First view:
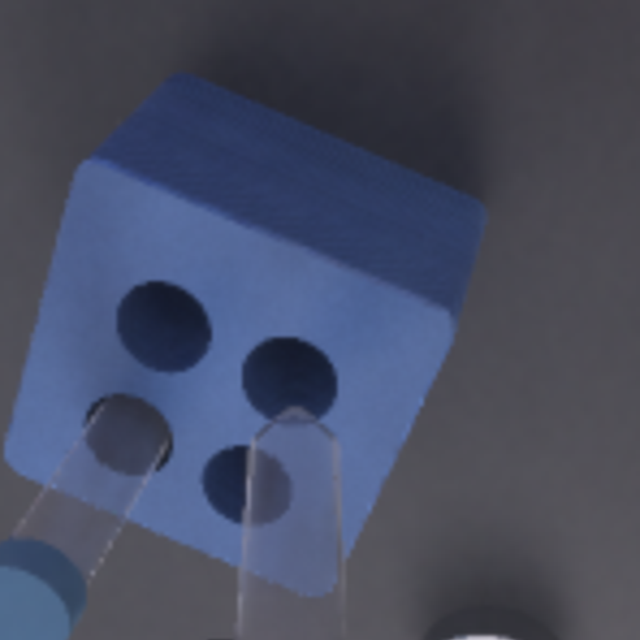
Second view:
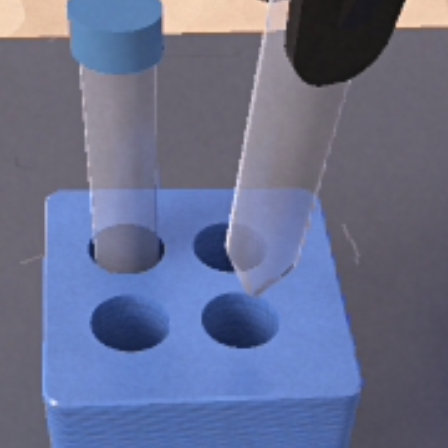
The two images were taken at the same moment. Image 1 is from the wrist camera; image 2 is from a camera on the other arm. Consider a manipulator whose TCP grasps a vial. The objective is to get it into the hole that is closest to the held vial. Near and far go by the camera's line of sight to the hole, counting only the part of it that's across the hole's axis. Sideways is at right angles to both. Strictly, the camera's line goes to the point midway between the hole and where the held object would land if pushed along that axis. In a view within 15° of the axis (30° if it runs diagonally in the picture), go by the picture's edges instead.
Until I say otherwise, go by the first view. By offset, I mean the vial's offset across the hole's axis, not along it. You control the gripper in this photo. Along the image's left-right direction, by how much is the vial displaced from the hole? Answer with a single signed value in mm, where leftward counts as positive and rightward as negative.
-2.6 mm

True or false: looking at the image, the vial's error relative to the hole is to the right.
True

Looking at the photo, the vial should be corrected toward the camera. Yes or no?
No

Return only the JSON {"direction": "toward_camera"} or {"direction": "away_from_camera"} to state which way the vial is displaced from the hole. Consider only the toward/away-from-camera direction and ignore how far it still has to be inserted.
{"direction": "toward_camera"}

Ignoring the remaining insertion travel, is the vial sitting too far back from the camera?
No.

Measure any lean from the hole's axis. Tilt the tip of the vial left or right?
Right

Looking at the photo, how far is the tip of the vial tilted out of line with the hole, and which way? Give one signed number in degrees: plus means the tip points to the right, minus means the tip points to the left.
-11°

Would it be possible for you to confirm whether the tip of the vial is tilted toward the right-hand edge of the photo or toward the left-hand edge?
It is tilted toward the left-hand edge.
